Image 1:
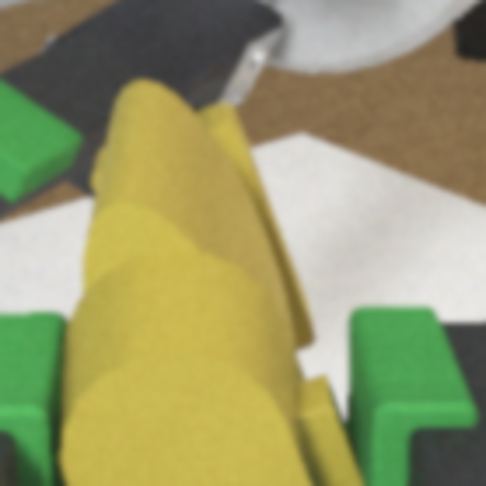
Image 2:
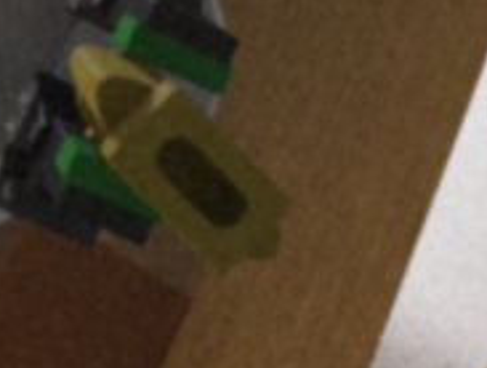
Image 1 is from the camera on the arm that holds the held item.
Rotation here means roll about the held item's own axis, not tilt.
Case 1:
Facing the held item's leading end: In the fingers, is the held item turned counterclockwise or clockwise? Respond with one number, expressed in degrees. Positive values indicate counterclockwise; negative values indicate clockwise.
-20
